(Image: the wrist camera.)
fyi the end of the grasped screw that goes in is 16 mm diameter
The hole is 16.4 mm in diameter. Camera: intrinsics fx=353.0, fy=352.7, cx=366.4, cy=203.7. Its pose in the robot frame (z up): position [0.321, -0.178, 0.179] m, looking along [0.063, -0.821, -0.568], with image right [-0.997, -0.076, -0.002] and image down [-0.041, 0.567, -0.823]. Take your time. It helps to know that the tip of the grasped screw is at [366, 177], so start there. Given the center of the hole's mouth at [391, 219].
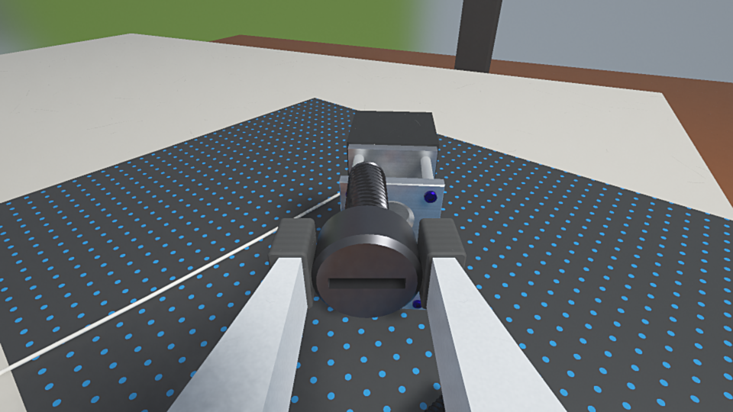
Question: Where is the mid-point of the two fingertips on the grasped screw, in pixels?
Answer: [366, 245]
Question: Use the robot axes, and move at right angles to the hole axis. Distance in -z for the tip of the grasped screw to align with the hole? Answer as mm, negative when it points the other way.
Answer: 22
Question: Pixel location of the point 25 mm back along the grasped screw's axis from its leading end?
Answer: [366, 209]
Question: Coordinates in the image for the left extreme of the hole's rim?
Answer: [373, 218]
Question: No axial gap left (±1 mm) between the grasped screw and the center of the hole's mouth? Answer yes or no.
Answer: Yes
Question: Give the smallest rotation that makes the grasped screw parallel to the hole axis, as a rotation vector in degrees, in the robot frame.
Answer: [-3, 0, -4]
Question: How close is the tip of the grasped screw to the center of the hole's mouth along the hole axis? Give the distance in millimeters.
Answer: 1 mm
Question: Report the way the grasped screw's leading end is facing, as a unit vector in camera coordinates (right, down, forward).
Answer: [0.00, -0.52, 0.85]
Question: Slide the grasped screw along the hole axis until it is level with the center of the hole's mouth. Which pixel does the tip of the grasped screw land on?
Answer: [367, 176]
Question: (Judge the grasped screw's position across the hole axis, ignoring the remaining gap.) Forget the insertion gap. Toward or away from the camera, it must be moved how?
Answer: Away from the camera
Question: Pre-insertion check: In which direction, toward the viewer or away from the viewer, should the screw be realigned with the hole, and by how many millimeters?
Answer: Away from the viewer, 21 mm
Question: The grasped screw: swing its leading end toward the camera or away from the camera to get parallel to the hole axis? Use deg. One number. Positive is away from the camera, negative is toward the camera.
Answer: -3
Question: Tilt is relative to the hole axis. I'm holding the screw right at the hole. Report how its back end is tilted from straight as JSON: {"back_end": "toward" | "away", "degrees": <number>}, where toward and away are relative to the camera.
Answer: {"back_end": "toward", "degrees": 3}
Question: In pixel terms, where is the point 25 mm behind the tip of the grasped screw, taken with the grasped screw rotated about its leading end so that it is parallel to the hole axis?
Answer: [361, 212]
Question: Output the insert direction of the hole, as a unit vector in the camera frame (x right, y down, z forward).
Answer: [0.07, -0.57, 0.82]
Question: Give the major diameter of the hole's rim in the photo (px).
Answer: 36 px
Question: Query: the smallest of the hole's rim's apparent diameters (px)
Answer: 29 px
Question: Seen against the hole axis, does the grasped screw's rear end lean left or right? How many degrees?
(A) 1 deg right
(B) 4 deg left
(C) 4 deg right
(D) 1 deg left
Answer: C
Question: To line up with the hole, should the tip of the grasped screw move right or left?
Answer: Right
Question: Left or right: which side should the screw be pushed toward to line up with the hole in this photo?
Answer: right
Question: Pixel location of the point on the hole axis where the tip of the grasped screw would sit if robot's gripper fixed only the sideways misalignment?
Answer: [391, 220]
